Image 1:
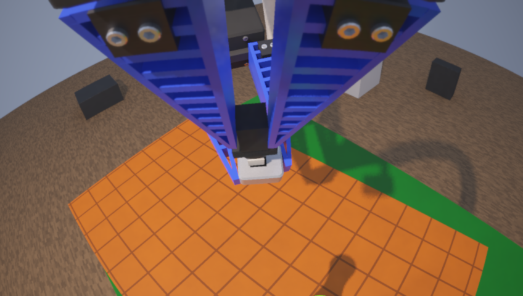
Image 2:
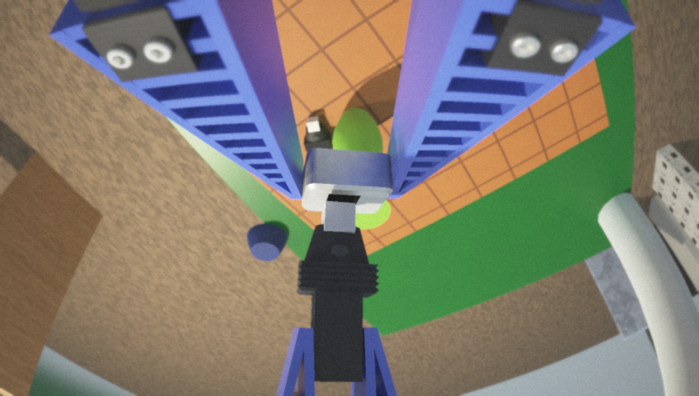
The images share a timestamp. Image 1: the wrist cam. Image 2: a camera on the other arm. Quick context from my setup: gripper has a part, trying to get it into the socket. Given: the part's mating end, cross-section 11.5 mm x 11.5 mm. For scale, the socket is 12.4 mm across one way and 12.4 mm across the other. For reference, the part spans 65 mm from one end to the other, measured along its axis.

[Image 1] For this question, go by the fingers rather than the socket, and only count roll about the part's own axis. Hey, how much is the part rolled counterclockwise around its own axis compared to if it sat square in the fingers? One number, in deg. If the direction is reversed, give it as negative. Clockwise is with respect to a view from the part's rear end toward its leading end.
3.7
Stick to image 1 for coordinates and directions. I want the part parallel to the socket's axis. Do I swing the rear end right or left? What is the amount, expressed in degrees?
Right, 2.1°
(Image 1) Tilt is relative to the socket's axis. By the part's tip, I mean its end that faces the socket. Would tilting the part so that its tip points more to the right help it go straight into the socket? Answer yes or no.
no
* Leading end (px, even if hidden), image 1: (255, 157)
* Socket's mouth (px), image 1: (257, 158)
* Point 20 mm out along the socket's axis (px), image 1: (257, 149)
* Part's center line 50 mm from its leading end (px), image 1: (252, 128)
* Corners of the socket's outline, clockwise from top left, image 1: (248, 151), (265, 150), (266, 166), (250, 167)
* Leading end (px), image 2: (338, 207)
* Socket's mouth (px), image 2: (342, 200)
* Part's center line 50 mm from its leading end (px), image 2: (335, 338)
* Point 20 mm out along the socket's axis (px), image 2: (342, 250)
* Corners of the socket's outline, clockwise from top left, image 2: (328, 193), (361, 195), (354, 206), (324, 205)
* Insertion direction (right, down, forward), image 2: [-0.02, -0.93, 0.37]
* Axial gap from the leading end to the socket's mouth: 0.3 cm
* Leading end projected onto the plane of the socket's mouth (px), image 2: (338, 200)
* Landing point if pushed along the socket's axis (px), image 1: (255, 159)
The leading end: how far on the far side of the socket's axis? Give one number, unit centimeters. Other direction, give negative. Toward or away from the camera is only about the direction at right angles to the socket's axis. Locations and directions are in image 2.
0.0
